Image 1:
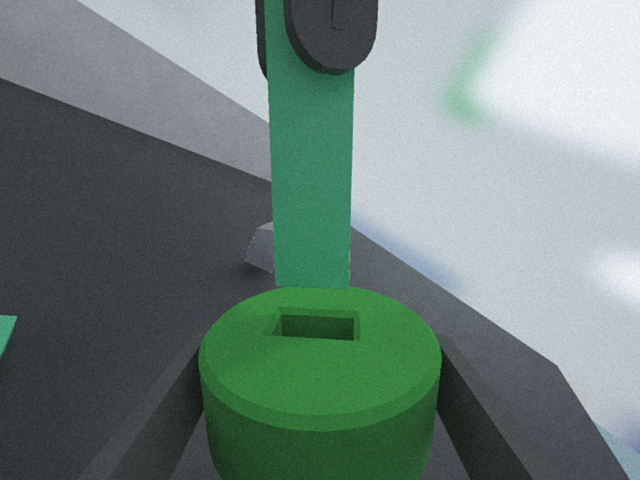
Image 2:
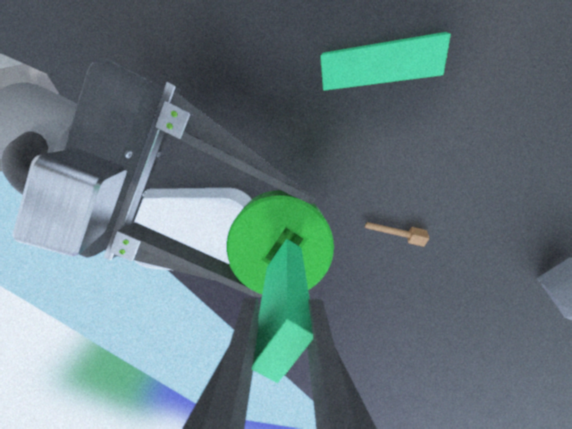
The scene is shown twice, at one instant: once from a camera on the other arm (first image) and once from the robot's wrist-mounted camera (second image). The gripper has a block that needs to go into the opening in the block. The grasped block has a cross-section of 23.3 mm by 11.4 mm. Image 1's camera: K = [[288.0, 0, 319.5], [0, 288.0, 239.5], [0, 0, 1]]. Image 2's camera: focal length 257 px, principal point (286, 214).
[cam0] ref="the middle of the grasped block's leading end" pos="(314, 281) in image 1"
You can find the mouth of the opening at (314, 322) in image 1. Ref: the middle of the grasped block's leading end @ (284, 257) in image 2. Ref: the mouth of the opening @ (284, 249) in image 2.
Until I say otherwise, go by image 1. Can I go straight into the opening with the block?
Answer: Yes. It's lined up and straight, so guide it straight in.
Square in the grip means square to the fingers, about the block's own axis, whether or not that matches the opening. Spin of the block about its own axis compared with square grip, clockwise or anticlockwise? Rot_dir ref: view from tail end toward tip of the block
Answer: clockwise
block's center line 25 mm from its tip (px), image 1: (313, 206)
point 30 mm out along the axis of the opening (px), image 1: (313, 238)
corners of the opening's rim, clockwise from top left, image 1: (281, 309), (354, 313), (354, 337), (269, 331)
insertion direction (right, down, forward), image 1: [0.00, 0.97, 0.24]
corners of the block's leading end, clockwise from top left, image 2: (286, 238), (301, 248), (281, 276), (267, 267)
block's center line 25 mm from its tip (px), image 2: (283, 275)
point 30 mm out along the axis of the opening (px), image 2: (283, 267)
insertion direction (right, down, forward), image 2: [0.00, -0.23, 0.97]
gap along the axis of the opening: 15.2 mm
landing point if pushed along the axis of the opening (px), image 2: (284, 249)
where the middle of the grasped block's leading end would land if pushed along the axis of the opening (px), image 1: (314, 322)
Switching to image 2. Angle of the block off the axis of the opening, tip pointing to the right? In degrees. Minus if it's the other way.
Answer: 0.1
